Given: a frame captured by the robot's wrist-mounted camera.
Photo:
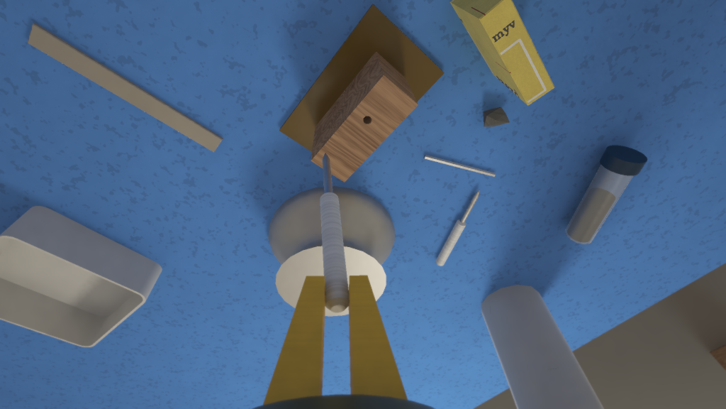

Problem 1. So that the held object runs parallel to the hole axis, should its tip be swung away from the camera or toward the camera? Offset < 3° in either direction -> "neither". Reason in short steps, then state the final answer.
If it were straight, the held object would be seen about 30° from end-on
It's seen about 35° from end-on
Its tail end leans 35 - 30 = 5° away from the camera, so its tip points toward the camera
Answer: away

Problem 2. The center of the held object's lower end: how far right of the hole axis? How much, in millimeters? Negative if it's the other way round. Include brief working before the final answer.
Tip at (325, 153), hole at (367, 120)
Gap along the axis ≈ 16.8 mm
Pushed straight in, it lands at (326, 140)
Its miss has a component of 41.9 px left
Scale that way ≈ 1.56 px/mm
Offset = 41.9 / 1.56 = 26.9 mm
Answer: -26.9

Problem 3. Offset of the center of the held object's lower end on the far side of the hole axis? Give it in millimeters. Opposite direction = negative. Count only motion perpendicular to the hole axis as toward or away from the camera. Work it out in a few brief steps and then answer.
Tip at (325, 153), hole at (367, 120)
Gap along the axis ≈ 16.8 mm
Pushed straight in, it lands at (326, 140)
Its miss has a component of 18.8 px away from the camera
Scale that way ≈ 1.43 px/mm
Offset = 18.8 / 1.43 = 13.1 mm
Answer: 13.1

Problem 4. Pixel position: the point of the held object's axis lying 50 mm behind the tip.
(330, 210)

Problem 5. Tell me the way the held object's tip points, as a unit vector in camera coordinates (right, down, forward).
[-0.12, -0.67, 0.73]

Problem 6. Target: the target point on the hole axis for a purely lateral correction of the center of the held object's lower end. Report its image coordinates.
(369, 132)
